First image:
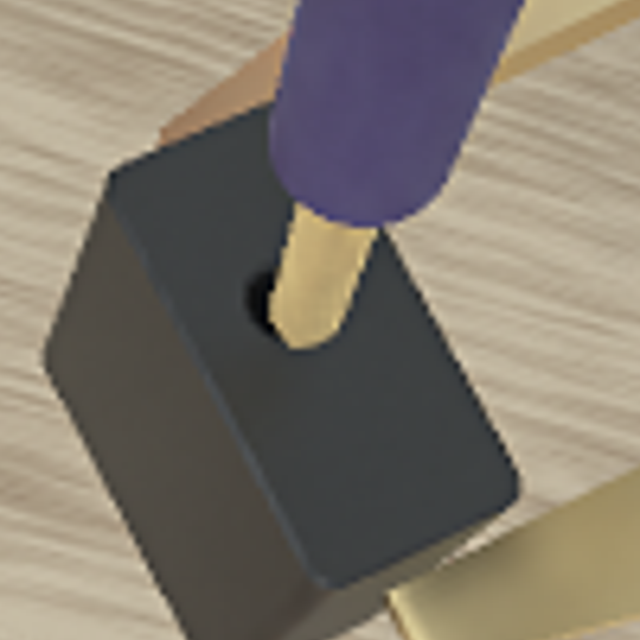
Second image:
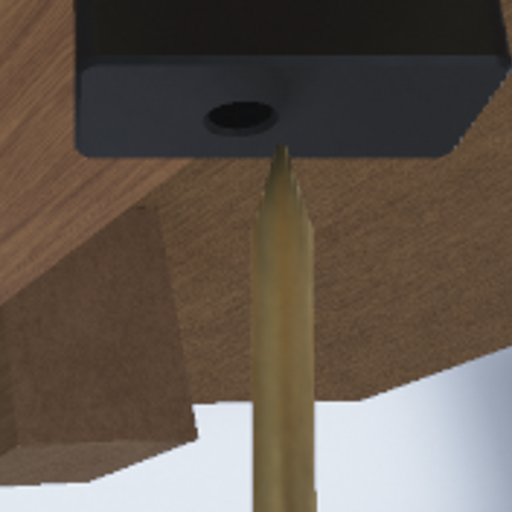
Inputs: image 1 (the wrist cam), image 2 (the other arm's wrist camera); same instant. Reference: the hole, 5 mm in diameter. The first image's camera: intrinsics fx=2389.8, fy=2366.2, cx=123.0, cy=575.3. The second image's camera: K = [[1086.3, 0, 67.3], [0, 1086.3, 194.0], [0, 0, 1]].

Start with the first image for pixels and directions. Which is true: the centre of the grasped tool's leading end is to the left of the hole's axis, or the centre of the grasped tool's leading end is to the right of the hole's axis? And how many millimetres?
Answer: 0 mm
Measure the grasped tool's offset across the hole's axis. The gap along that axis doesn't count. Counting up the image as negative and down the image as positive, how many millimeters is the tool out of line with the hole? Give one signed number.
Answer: +4 mm
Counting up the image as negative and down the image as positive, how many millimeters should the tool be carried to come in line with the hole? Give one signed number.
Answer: -4 mm
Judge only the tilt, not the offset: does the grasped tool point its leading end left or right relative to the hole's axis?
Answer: right
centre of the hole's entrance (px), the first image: (286, 299)
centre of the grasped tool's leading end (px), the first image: (295, 344)
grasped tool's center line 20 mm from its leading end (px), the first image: (331, 233)
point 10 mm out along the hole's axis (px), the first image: (320, 246)
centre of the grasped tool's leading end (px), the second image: (281, 145)
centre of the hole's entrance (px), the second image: (240, 119)
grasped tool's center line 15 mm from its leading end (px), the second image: (282, 328)
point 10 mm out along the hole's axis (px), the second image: (249, 235)
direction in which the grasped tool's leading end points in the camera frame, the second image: [0.06, -0.95, 0.32]
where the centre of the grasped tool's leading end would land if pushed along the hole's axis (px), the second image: (279, 128)
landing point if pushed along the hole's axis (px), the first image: (290, 351)
